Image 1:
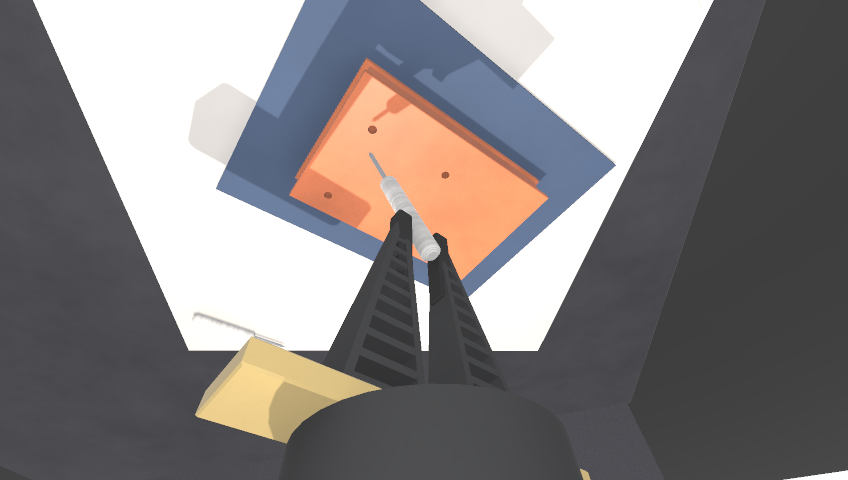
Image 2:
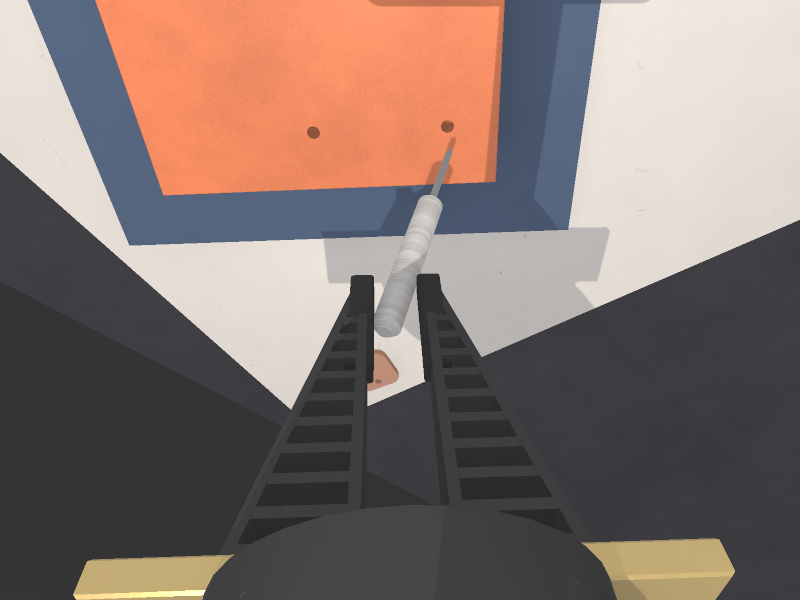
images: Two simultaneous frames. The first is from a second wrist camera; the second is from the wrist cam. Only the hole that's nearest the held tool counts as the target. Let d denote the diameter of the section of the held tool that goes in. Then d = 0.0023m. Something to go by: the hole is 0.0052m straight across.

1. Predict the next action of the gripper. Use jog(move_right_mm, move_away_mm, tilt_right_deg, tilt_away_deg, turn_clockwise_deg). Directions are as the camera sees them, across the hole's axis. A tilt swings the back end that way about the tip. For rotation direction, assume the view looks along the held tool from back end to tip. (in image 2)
jog(-0.3, 1.6, 15, -9, 0)
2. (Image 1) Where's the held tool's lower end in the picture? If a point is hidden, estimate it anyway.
[369, 152]
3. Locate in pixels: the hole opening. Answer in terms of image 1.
[372, 129]
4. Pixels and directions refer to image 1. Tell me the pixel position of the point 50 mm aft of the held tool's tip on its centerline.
[400, 203]
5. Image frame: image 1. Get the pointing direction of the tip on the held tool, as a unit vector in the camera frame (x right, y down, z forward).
[-0.37, -0.60, 0.71]
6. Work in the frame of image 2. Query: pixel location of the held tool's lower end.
[450, 148]
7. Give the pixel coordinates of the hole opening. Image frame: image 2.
[447, 126]
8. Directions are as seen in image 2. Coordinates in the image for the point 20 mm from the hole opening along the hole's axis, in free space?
[449, 146]
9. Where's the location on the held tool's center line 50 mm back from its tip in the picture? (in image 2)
[417, 239]
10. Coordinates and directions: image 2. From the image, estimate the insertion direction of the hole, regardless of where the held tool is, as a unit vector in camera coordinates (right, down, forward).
[0.02, -0.61, 0.79]
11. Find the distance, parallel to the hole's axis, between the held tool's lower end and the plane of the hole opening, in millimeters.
25.5 mm
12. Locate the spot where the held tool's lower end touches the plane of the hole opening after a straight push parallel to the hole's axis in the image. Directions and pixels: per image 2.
[447, 122]
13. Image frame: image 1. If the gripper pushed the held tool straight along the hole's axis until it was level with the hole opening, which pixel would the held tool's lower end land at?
[370, 131]
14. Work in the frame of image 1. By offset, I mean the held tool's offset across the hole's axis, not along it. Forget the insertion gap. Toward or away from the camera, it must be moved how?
Toward the camera
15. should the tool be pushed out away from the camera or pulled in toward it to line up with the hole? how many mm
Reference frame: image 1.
pulled in toward the camera, 1.3 mm
